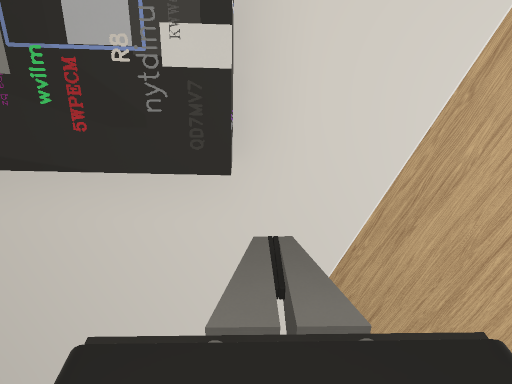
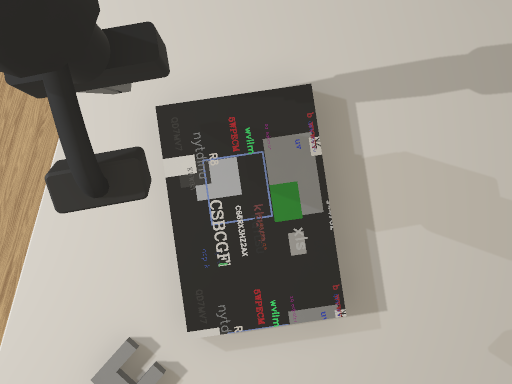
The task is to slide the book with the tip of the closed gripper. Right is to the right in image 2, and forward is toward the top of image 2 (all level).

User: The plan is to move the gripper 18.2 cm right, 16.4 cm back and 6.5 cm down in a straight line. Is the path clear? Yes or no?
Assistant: No
